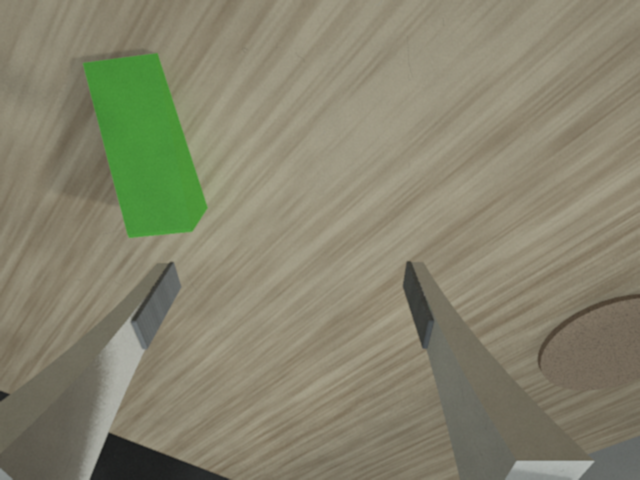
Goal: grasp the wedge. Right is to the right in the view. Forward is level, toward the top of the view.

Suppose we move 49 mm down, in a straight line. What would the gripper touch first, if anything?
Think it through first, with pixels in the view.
Path of the gripper's tip: (291, 273) to (299, 206)
Height above the table: 76 mm to 27 mm
Nothing is in the way.
Answer: Nothing

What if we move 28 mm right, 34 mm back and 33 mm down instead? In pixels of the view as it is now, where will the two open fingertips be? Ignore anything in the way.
(282, 287) and (439, 287)

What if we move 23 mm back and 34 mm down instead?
(217, 267) and (380, 266)

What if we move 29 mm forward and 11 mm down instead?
(170, 176) and (409, 175)

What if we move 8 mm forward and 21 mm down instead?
(194, 222) and (394, 221)

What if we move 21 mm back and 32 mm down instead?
(215, 266) and (382, 265)

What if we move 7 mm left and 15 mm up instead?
(136, 305) and (391, 305)

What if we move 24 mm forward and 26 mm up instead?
(109, 259) and (444, 258)
